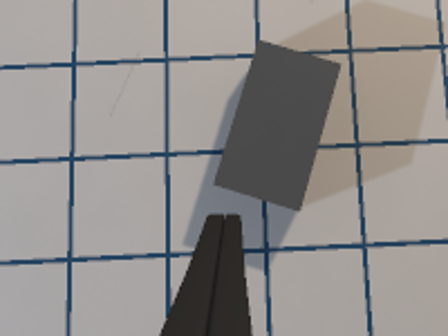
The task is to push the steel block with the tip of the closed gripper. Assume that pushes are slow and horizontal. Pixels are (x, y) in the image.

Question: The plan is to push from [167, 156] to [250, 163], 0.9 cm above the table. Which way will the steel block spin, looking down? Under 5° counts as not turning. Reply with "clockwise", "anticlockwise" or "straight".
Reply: anticlockwise
